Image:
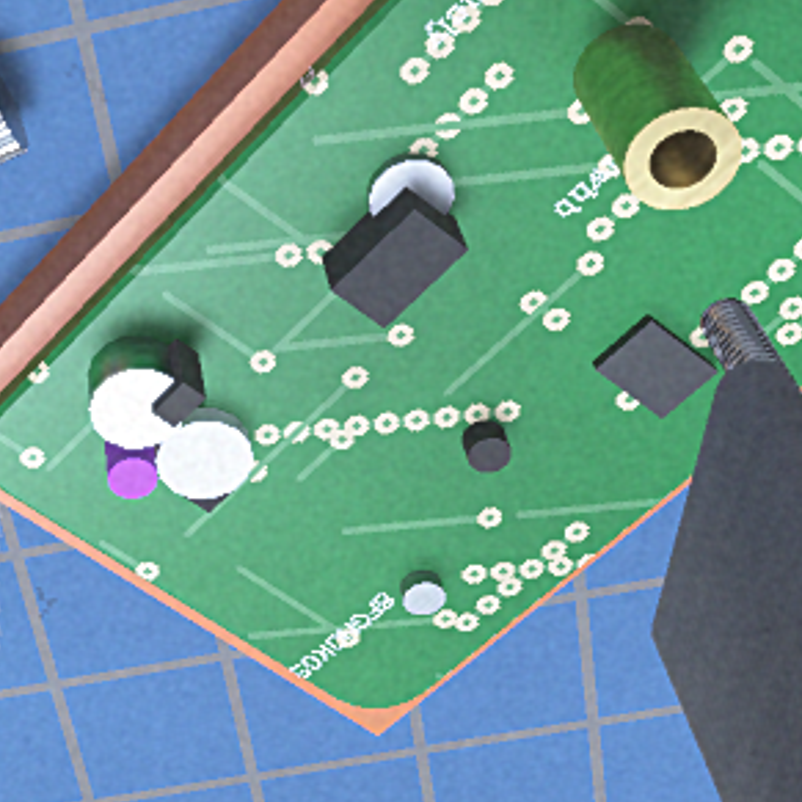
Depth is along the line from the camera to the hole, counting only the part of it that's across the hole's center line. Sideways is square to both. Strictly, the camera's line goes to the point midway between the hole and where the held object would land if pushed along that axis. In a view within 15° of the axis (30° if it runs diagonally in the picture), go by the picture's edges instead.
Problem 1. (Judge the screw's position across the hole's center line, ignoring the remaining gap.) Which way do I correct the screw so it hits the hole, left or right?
right
